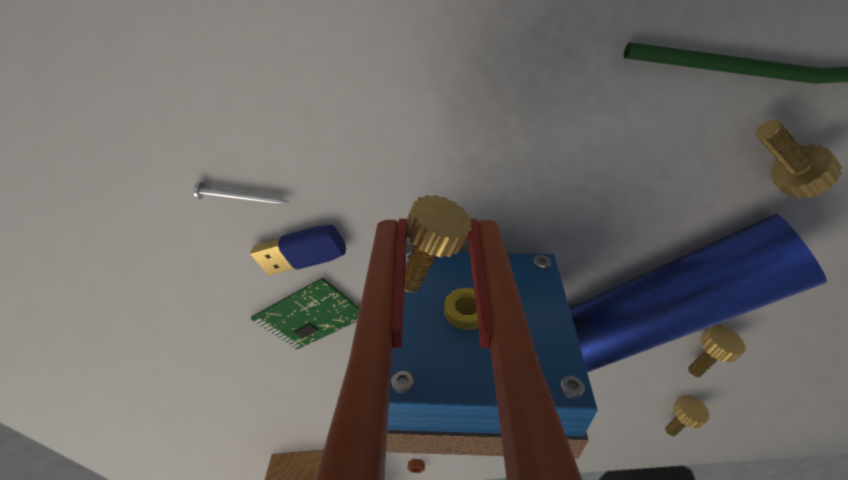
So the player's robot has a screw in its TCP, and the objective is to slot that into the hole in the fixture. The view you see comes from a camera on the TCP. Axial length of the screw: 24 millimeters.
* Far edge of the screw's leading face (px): (410, 275)
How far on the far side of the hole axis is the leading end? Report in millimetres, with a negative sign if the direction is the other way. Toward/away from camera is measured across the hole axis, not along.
-8.5
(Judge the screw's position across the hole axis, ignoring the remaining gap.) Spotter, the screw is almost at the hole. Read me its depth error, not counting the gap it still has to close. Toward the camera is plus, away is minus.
+8.5 mm
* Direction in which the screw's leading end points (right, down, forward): [-0.33, 0.69, 0.64]
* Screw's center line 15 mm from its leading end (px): (428, 244)
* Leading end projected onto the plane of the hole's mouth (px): (410, 324)
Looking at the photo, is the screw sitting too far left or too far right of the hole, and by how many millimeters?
Too far left, 16.3 mm
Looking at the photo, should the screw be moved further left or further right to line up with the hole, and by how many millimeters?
Further right, 16.3 mm
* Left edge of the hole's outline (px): (455, 303)
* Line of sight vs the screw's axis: 44°
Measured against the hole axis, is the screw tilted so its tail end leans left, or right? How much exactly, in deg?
19° right
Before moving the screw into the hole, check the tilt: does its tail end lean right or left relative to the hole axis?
Right
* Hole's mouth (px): (467, 303)
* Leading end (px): (409, 283)
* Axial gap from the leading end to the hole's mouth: 16.9 mm
